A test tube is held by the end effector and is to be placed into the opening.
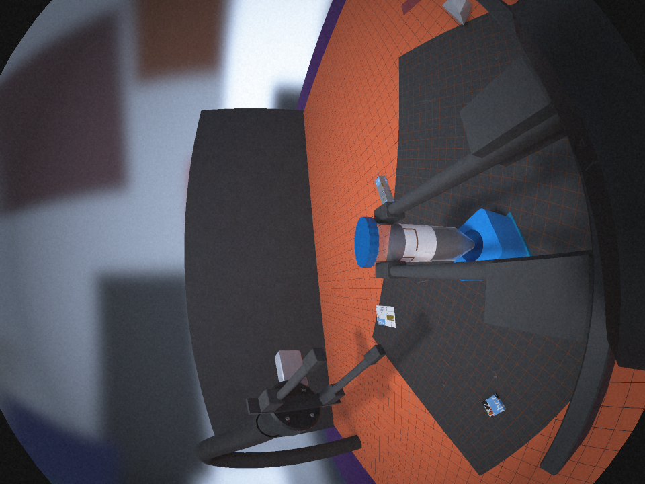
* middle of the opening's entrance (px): (471, 245)
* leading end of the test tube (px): (472, 244)
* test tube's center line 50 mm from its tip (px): (422, 243)
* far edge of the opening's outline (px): (459, 244)
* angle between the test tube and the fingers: 90 degrees
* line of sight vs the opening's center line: 40 degrees
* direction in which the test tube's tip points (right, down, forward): [0.99, 0.02, 0.13]
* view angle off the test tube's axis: 44 degrees
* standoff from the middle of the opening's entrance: 3.0 mm
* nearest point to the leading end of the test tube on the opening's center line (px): (468, 245)
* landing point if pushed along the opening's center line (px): (474, 244)
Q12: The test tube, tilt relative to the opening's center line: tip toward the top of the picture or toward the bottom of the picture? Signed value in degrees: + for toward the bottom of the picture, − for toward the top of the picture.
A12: -4
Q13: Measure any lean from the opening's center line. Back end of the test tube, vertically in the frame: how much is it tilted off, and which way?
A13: 4°, down
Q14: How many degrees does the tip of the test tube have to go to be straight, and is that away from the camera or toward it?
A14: 4°, away from the camera
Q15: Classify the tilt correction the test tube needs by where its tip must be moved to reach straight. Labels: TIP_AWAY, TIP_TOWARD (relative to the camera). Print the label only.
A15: TIP_AWAY
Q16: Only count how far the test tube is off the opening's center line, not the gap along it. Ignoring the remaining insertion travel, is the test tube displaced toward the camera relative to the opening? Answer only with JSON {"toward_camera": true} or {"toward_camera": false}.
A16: {"toward_camera": true}
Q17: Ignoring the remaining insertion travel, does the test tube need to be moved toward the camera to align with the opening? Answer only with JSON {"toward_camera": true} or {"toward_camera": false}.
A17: {"toward_camera": false}
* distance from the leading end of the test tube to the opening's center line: 4.0 mm
